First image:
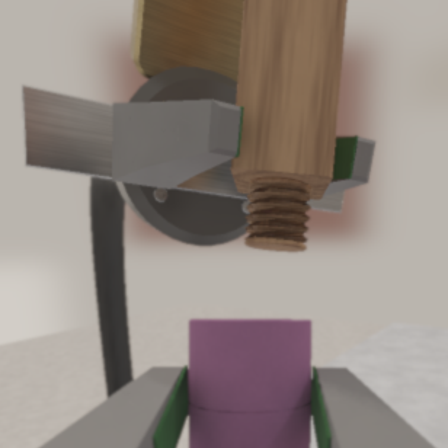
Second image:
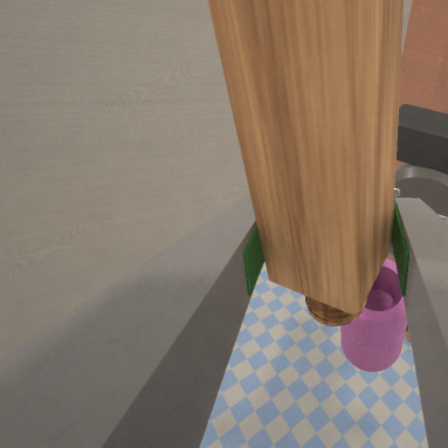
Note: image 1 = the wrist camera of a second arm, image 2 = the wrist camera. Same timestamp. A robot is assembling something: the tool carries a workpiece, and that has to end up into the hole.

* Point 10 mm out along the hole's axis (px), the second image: (379, 268)

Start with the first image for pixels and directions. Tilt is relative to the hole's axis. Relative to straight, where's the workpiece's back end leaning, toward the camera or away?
It's leaning toward the camera.

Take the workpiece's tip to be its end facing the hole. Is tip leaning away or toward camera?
away
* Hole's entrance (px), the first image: (251, 318)
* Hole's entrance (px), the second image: (377, 286)
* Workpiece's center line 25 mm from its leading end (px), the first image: (284, 142)
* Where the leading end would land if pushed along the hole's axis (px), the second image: (337, 332)
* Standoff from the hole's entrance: 17 mm
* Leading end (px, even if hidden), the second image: (336, 299)
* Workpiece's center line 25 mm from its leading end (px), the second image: (331, 227)
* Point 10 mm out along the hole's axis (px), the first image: (251, 268)
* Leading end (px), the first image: (275, 248)
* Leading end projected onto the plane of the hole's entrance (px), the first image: (275, 319)

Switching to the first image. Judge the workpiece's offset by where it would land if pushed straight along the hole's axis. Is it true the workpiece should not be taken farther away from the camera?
Yes

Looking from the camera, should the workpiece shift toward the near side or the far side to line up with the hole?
Near side

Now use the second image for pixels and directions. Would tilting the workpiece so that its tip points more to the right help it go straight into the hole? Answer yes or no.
no

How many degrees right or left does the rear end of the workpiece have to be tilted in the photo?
3° right.
